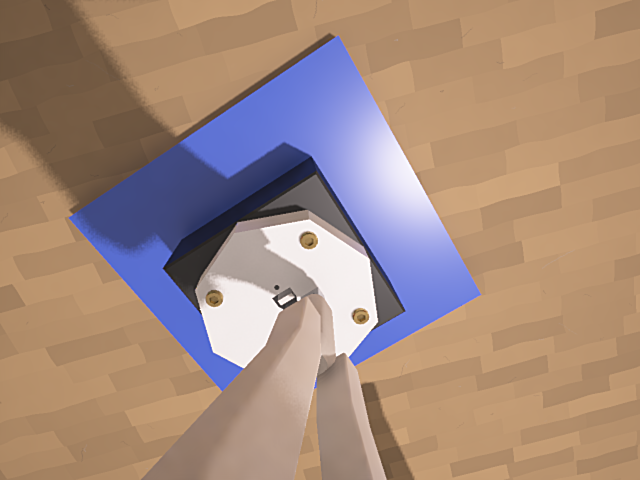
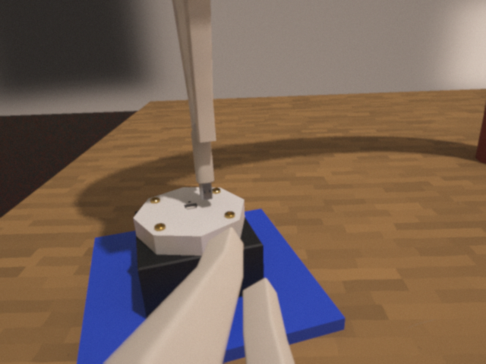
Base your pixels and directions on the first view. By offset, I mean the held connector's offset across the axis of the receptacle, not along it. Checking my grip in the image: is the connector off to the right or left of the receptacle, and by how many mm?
Right, 11 mm
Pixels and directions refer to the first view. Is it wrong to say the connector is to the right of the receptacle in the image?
No
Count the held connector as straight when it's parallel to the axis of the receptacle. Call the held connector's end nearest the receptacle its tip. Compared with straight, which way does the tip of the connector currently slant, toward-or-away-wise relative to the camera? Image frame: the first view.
Away from the camera
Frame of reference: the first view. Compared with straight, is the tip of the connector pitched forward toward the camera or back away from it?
The tip is pitched back away from the camera.
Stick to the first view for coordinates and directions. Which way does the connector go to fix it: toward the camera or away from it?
Away from the camera, 2 mm.
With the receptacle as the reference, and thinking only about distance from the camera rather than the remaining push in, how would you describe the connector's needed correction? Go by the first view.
Further from the camera
